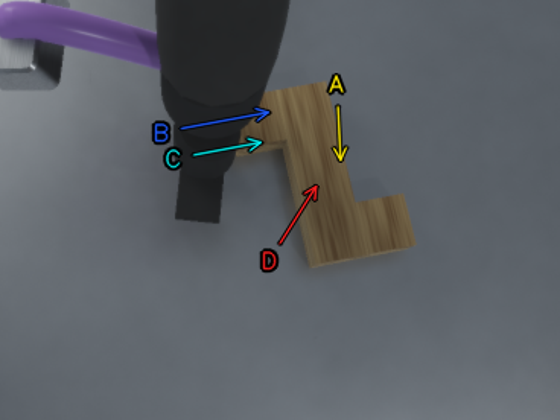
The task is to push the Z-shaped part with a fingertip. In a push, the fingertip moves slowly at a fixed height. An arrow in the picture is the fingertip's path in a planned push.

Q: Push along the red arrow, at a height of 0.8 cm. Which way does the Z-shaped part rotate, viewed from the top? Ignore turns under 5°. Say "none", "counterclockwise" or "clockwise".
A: counterclockwise
